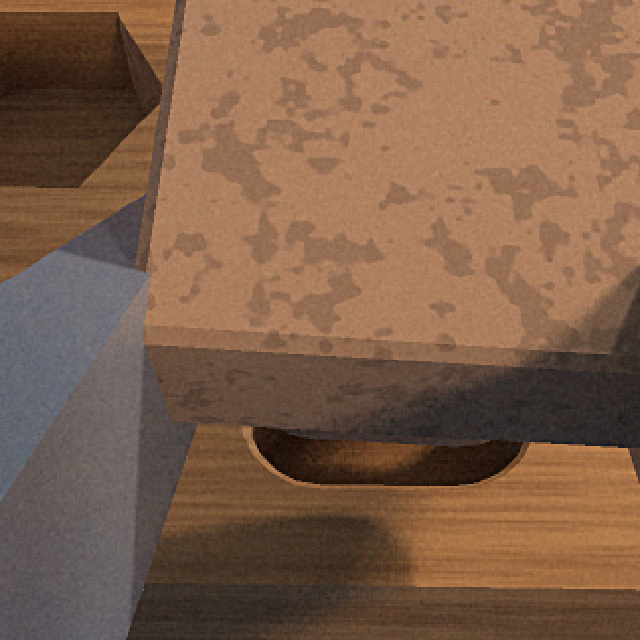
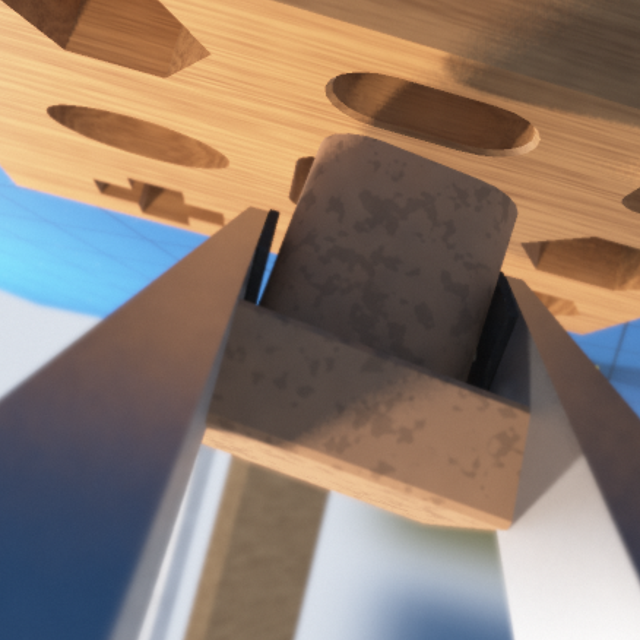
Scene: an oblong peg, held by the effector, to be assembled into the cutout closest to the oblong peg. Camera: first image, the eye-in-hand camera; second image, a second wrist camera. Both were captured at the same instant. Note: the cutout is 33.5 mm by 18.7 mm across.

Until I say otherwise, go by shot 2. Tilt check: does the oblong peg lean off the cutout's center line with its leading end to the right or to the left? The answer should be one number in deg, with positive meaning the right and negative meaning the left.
+6
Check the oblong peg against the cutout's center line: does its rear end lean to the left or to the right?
left
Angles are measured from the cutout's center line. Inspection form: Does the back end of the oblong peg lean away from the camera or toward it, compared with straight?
The back end leans 5° toward the camera.
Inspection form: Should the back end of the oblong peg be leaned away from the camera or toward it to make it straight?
The back end should be leaned 5° away from the camera.
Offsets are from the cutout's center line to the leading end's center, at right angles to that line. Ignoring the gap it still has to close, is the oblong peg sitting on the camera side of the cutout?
Yes
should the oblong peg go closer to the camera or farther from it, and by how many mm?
farther from the camera, 1.4 mm
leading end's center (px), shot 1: (386, 368)
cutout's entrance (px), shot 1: (388, 409)
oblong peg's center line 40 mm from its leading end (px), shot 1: (431, 158)
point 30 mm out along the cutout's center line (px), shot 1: (385, 261)
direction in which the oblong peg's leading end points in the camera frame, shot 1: [-0.09, 0.57, 0.82]
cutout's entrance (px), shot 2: (432, 117)
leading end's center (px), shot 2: (418, 182)
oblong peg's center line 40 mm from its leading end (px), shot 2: (333, 426)
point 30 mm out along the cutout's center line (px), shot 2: (389, 296)
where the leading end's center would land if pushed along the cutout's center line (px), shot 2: (434, 114)
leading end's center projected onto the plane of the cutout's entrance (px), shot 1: (387, 420)
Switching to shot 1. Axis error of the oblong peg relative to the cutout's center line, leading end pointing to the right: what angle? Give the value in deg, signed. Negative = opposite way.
-6
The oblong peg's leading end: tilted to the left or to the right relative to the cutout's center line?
left
